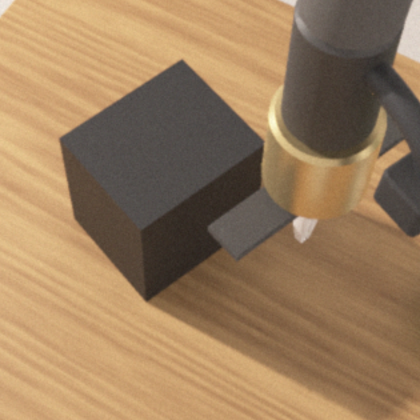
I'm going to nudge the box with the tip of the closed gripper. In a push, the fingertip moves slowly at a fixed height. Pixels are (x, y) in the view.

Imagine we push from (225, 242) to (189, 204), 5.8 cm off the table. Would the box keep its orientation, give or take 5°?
Yes.
